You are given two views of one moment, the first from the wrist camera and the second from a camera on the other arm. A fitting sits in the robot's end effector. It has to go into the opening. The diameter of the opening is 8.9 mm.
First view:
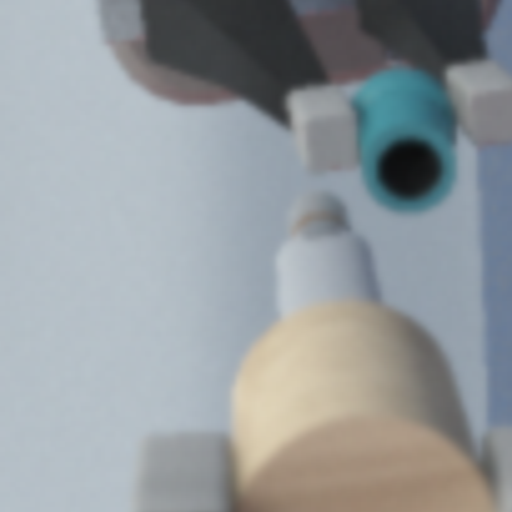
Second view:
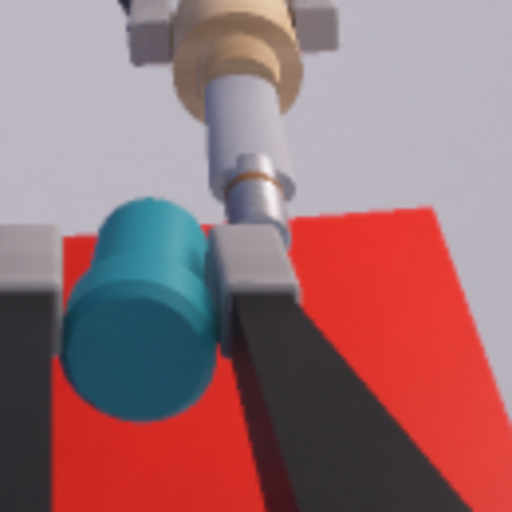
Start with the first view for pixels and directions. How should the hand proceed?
Tilt the fitting's rear end 3° to the left and 2° further from the camera, pivoting on its tip. Move the fitting 13.0 mm to the right and 2.8 mm nearer to the camera. Then push it straight in.
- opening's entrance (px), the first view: (409, 169)
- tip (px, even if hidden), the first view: (318, 218)
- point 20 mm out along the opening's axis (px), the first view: (418, 221)
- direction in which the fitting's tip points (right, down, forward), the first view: [-0.05, -0.23, 0.97]
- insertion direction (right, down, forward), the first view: [-0.01, -0.28, 0.96]
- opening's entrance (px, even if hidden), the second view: (151, 249)
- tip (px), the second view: (259, 241)
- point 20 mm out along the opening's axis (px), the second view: (161, 181)
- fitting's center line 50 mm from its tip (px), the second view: (239, 91)
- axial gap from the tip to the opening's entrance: 8.7 mm
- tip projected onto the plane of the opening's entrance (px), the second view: (260, 275)
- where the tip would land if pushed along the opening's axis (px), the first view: (318, 195)
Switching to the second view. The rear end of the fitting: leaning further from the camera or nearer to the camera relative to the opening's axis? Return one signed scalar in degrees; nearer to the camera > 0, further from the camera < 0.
2
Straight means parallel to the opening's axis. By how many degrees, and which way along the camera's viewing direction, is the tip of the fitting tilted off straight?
2° away from the camera
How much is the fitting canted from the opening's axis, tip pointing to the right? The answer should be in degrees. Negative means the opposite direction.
3
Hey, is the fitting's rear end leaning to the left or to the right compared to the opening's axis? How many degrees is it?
left, 3°
